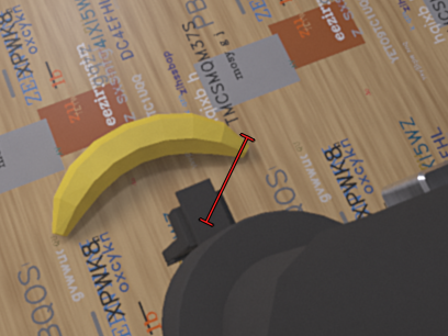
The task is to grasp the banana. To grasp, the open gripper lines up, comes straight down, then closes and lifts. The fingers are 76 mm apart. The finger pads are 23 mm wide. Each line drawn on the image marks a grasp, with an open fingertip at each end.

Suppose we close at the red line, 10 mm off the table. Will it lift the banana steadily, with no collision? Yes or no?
No
